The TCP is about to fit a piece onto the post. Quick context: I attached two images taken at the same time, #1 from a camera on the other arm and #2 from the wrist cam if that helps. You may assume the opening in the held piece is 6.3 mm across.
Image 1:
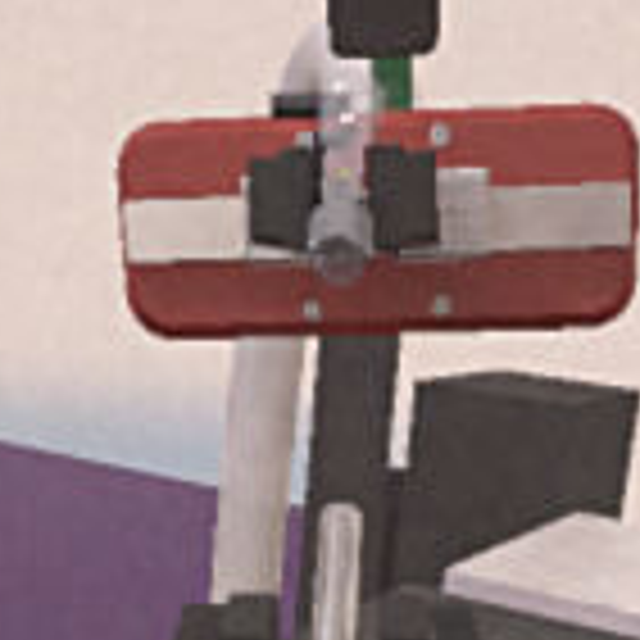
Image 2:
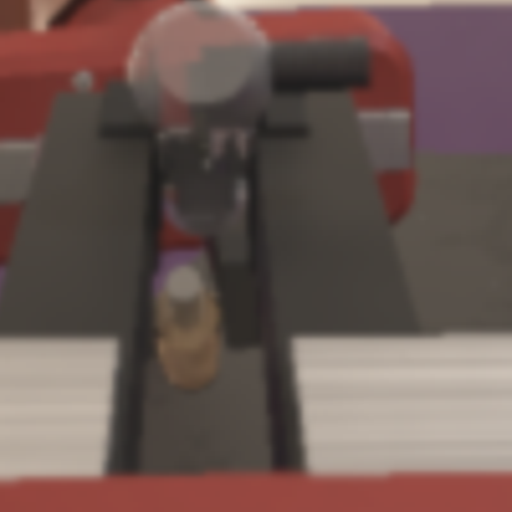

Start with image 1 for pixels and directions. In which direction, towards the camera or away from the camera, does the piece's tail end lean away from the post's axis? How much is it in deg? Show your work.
Leading end at x=338, y=261
50 mm back along its center line: x=350, y=107
If it were straight, that would be at x=350, y=107
The difference has a component of 0.0 px towards the camera
At about 4.75 px/mm, that's 0.0 / 4.75 = 0.0 mm
Its tail end leans asin(0.0 / 50) = 0° that way
So: 0°
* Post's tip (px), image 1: x=341, y=516
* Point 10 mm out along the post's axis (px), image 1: x=344, y=468
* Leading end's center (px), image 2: x=203, y=197
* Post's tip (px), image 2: x=184, y=283
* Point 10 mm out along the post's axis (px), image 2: x=183, y=272
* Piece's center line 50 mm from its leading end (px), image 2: x=202, y=73
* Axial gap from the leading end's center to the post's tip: 61.0 mm
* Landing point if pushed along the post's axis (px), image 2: x=204, y=282
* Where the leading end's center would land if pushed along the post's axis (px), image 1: x=317, y=517
